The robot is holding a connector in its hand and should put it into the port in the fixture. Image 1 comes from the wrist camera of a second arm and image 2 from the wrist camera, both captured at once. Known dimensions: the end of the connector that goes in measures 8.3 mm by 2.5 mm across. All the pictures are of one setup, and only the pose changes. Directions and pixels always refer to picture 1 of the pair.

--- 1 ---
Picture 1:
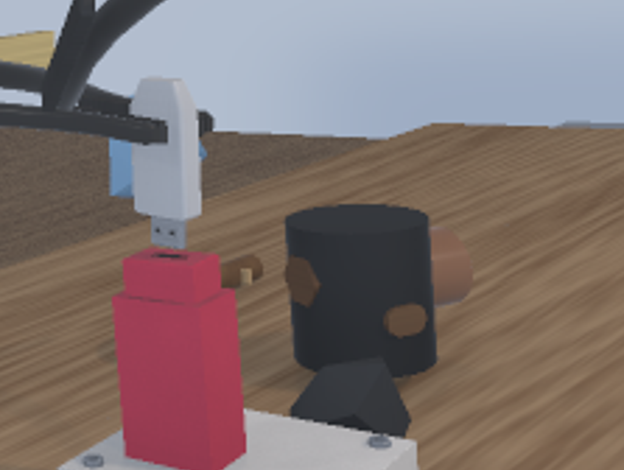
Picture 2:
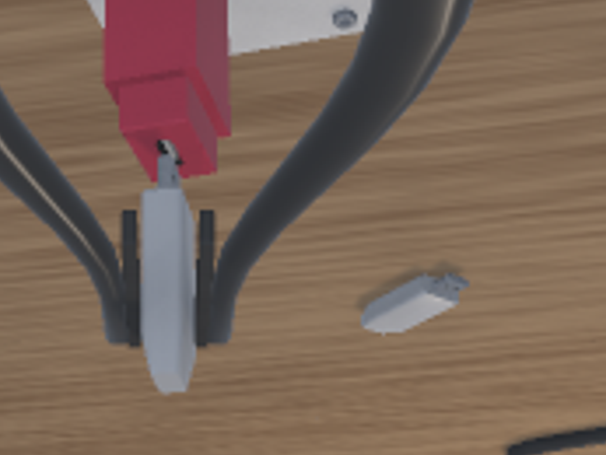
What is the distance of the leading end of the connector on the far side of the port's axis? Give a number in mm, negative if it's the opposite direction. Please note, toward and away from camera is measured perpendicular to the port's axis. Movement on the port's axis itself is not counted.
-0.1
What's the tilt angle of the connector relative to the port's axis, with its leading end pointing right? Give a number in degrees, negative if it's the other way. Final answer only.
-2
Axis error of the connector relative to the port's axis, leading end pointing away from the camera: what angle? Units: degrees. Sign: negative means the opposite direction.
+2
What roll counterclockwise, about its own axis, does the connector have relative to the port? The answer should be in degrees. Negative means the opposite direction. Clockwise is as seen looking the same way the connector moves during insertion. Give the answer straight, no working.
-7
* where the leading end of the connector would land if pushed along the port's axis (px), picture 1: (169, 256)

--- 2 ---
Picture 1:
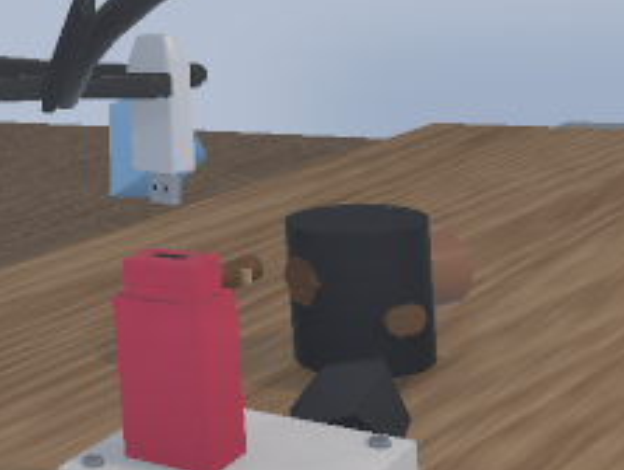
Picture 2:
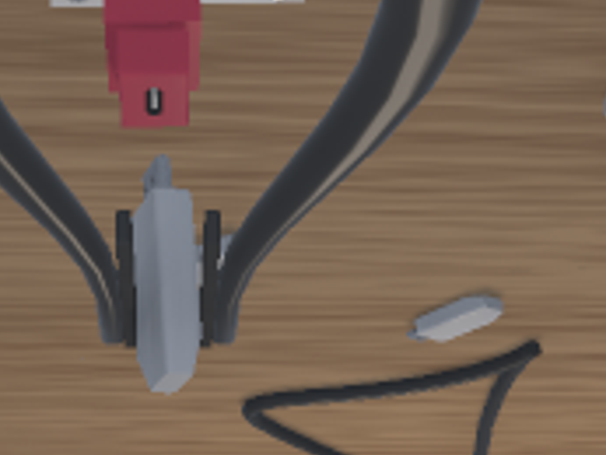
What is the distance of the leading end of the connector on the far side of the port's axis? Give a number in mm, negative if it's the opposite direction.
0.0
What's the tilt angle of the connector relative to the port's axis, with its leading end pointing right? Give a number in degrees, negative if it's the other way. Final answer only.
-1
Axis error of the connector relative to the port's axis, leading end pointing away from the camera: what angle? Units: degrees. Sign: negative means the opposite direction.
-2
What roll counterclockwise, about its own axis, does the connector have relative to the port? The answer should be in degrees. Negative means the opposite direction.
-19
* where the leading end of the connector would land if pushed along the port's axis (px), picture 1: (170, 256)

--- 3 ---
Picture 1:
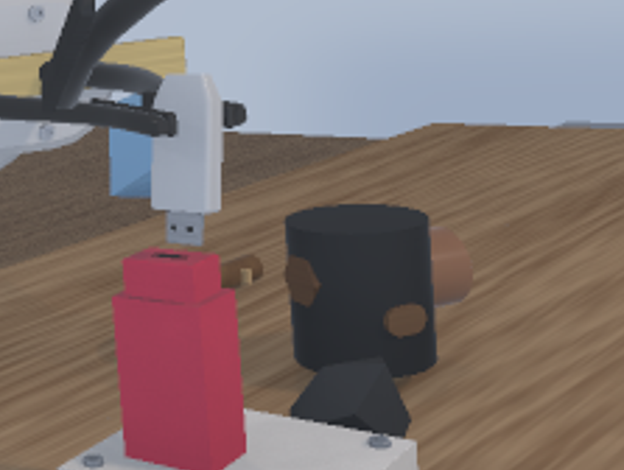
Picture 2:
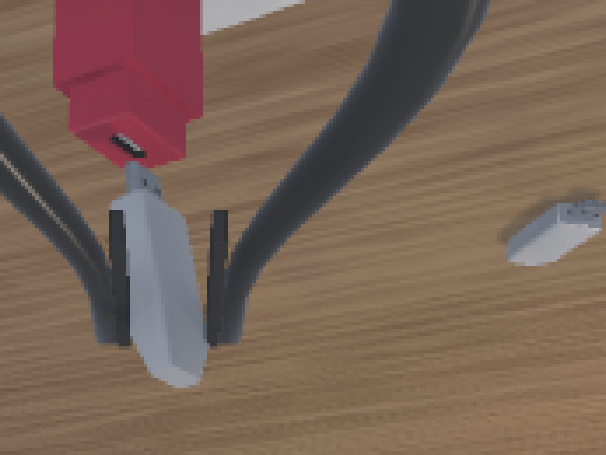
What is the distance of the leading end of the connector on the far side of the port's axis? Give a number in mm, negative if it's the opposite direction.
-1.7
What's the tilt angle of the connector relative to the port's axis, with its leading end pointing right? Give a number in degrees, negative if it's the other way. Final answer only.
-6
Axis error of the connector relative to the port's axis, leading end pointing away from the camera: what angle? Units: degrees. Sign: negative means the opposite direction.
-8
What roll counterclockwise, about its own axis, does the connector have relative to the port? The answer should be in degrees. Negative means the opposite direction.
0
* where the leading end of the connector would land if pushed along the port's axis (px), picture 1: (185, 257)

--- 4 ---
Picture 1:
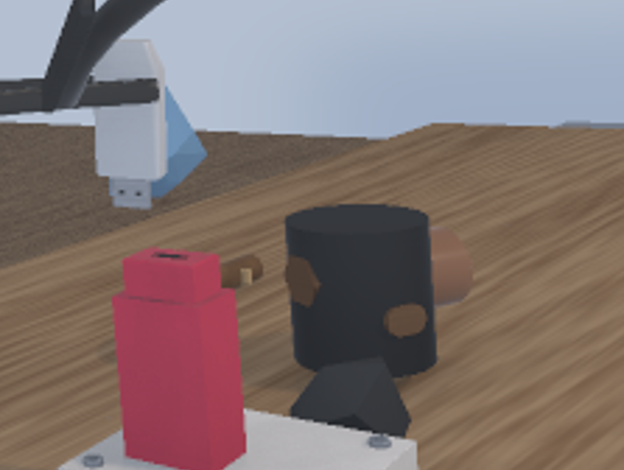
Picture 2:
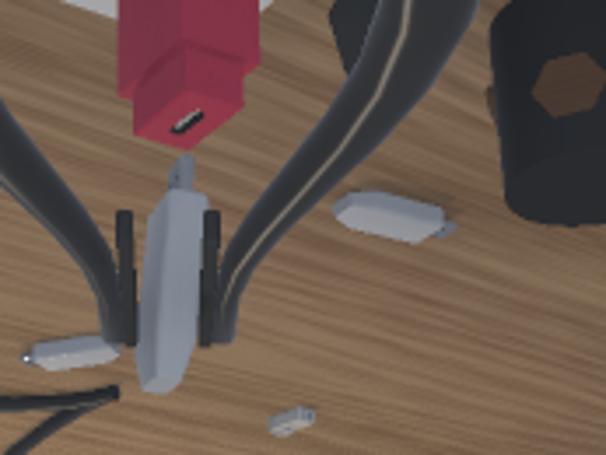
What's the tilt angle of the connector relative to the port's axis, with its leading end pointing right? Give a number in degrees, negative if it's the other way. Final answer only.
-3
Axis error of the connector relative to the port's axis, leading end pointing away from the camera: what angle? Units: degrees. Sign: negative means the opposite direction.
+5
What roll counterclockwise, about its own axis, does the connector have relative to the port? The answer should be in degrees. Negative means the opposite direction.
+15
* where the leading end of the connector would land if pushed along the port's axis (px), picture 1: (136, 258)

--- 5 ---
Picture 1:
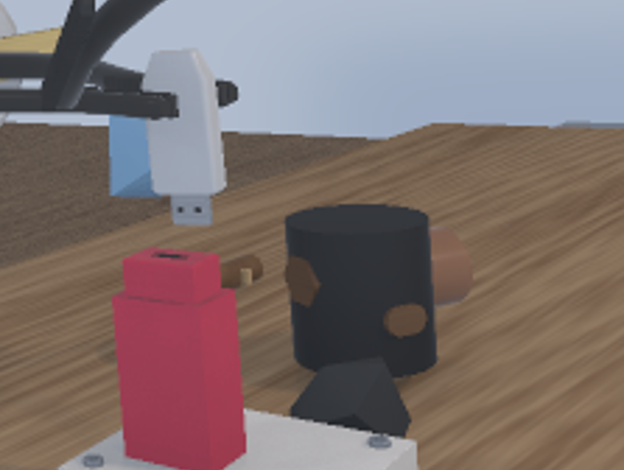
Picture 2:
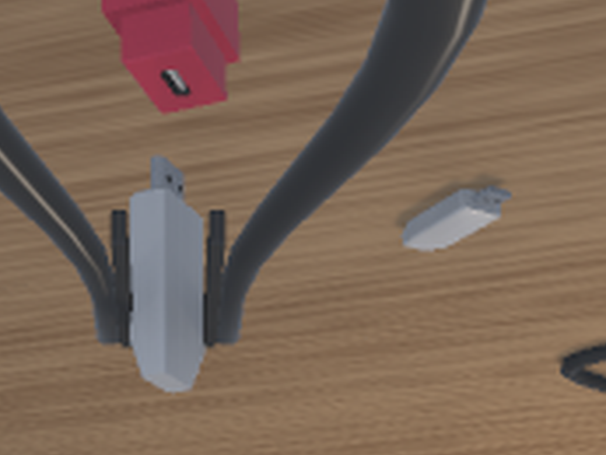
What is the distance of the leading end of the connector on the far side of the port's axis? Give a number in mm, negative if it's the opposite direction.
-8.9
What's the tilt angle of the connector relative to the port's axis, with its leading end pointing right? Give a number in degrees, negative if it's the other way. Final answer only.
+2
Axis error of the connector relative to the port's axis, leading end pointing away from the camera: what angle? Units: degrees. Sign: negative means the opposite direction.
+1
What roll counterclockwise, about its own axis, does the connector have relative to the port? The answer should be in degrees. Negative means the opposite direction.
+8
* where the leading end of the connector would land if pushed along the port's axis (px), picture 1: (196, 265)

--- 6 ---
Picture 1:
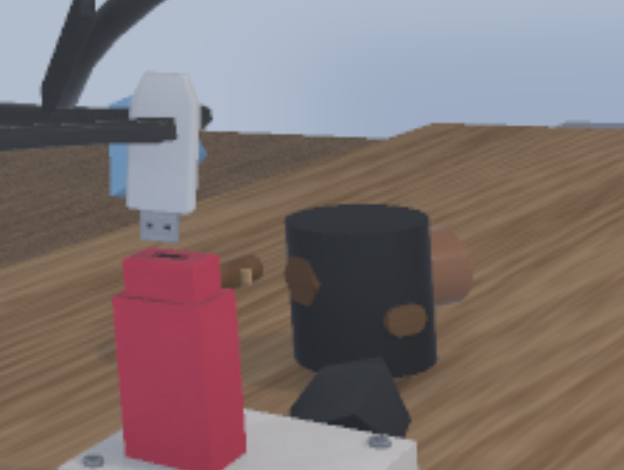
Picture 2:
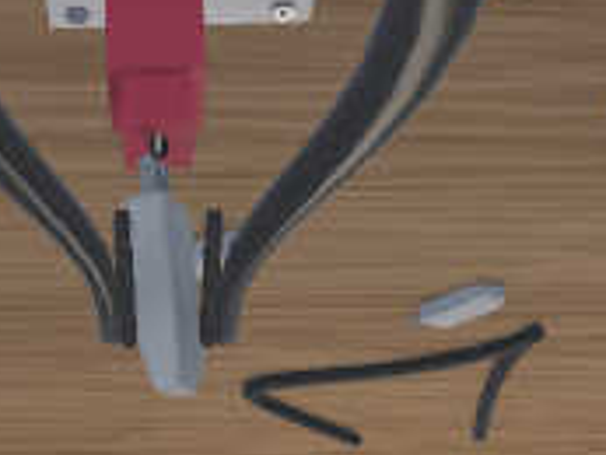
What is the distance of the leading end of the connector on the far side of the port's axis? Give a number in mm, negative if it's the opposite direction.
+0.2
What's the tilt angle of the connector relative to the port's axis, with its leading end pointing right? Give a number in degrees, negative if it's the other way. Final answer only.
-7
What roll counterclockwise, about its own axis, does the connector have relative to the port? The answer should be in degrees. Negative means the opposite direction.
+20
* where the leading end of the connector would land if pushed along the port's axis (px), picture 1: (160, 256)
